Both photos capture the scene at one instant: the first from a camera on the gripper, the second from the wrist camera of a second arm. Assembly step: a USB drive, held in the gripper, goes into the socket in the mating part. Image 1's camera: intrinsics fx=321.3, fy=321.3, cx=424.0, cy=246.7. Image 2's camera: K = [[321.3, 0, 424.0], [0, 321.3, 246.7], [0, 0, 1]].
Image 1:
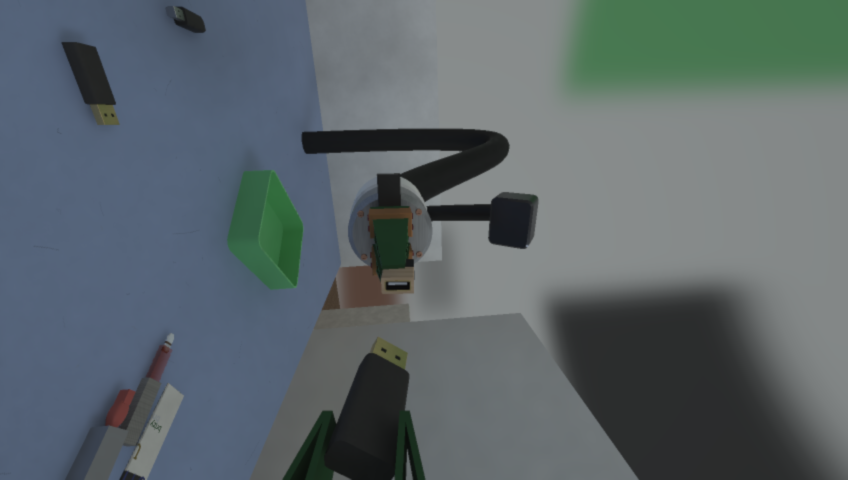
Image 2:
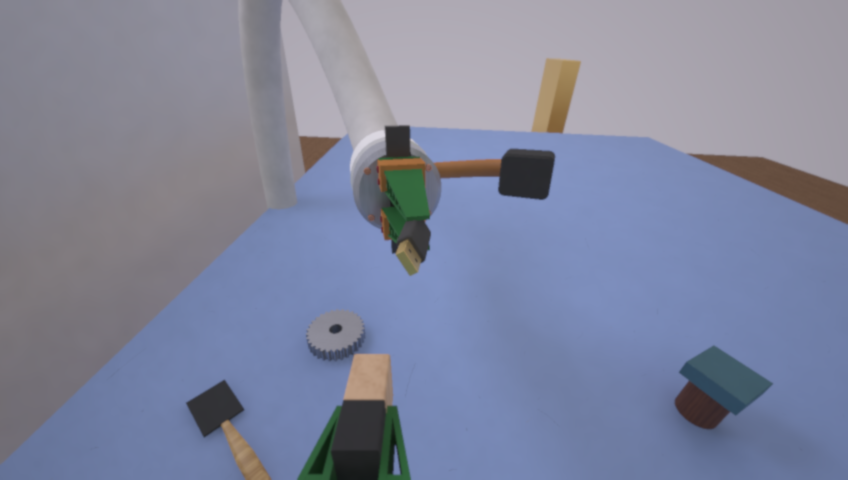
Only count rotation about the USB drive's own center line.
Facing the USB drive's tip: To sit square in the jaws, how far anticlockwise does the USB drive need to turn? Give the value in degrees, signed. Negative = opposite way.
-31
